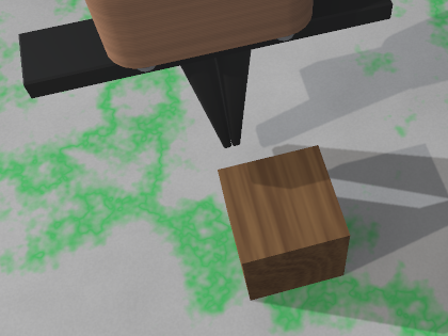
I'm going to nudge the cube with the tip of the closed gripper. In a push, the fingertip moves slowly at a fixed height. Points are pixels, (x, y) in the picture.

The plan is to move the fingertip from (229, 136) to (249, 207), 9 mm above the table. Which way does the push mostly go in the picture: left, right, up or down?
down

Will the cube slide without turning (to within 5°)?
No.
